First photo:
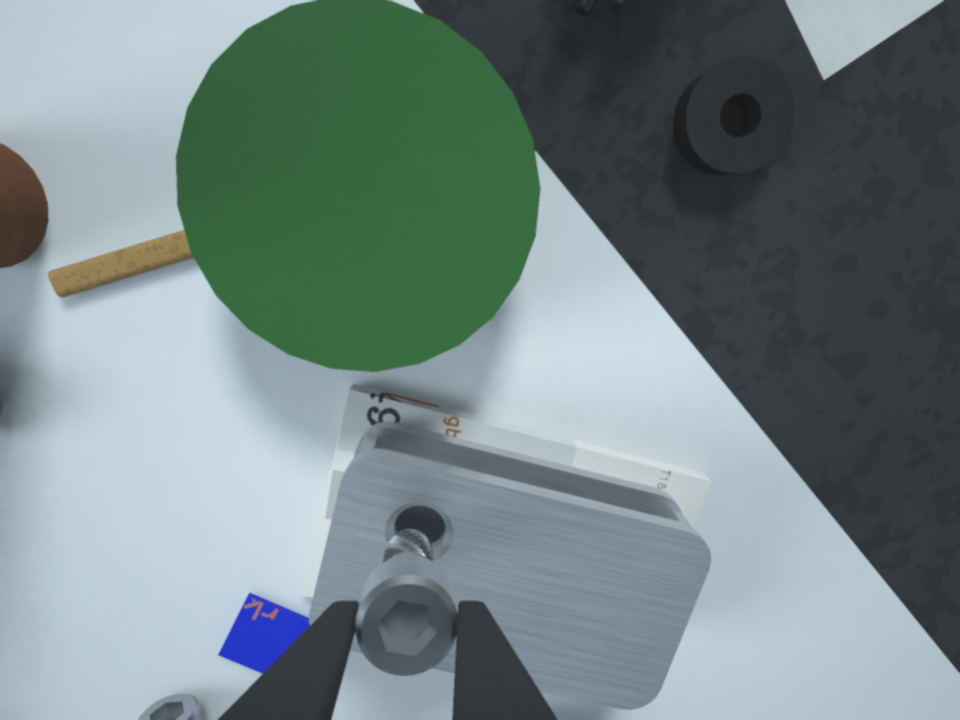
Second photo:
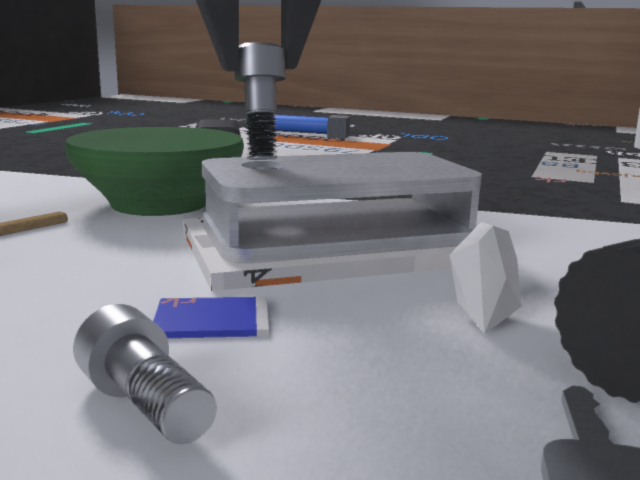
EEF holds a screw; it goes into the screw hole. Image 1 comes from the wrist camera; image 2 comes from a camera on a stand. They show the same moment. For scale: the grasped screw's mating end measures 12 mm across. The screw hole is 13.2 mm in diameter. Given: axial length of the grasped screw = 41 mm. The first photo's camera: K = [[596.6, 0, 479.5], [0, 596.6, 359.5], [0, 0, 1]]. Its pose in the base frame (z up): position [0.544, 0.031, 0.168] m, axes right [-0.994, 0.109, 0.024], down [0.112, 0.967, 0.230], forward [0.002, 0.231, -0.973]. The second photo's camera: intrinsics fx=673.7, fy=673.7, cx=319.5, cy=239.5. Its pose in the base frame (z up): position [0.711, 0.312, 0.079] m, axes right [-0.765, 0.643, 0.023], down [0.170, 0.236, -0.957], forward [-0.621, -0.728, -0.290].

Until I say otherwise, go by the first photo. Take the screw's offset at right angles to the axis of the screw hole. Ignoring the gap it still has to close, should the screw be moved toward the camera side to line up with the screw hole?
Yes

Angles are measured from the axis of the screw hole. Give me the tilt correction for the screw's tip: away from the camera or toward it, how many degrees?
Toward the camera, 13°

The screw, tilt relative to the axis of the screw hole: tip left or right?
left

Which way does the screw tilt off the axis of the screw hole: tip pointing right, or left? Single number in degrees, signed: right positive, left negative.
-3
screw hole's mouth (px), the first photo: (419, 533)
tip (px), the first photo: (408, 551)
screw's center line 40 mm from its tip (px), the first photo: (407, 626)
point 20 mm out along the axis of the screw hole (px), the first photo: (412, 580)
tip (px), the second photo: (262, 159)
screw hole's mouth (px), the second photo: (263, 164)
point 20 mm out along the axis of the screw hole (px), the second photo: (263, 111)
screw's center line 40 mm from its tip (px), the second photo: (259, 49)
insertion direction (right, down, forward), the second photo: [-0.02, 0.96, 0.29]
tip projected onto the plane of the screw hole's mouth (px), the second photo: (262, 167)
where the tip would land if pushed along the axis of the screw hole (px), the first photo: (409, 545)
